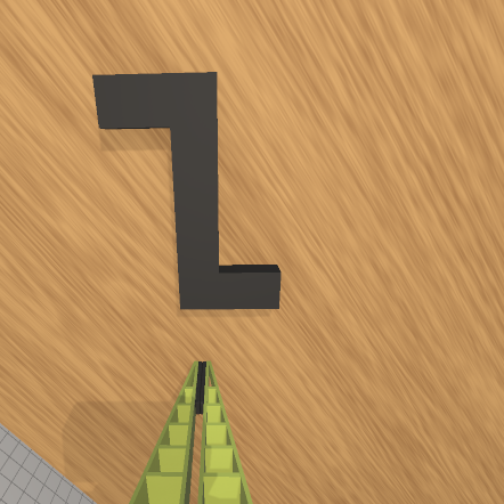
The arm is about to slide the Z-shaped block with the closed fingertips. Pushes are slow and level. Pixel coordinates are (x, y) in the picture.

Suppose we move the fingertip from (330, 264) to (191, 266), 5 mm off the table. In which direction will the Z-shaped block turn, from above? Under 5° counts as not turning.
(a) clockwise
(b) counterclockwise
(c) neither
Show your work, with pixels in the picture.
In the picture, it goes mostly left.
The center of mass is at (197, 203).
The push's line passes below the center of mass.
Pushing left, below the center of mass, turns it clockwise.
Answer: a
